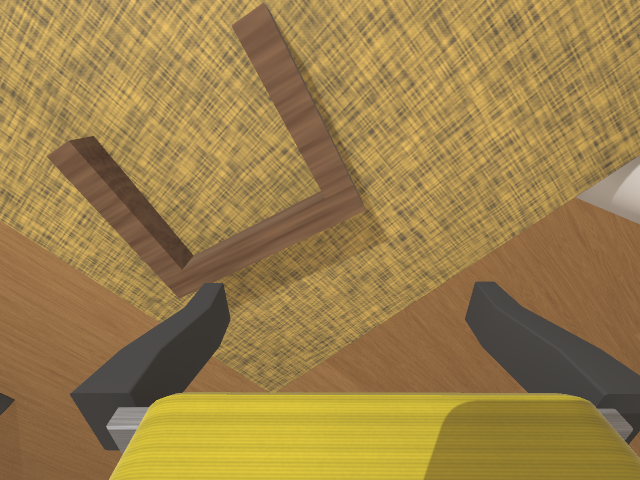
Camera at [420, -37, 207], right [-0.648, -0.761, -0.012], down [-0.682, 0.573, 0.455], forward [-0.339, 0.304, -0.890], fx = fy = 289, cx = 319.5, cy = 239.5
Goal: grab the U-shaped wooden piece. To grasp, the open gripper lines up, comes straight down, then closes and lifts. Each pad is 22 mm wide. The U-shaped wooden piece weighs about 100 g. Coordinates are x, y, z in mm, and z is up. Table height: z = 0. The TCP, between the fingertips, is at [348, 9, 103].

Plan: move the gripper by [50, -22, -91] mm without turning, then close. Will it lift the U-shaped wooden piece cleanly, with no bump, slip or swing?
Yes

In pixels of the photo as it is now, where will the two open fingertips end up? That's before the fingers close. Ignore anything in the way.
[232, 149] and [400, 147]

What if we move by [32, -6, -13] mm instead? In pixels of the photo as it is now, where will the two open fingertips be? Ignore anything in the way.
[191, 234] and [434, 232]

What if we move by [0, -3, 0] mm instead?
[231, 299] and [475, 298]

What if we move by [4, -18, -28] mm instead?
[260, 245] and [473, 244]

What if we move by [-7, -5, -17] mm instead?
[254, 283] and [471, 282]

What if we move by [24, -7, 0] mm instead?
[196, 259] and [458, 257]

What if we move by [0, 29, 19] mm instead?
[169, 364] and [427, 364]

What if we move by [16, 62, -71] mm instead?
[183, 268] and [335, 267]

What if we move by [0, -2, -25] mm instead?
[243, 270] and [452, 269]
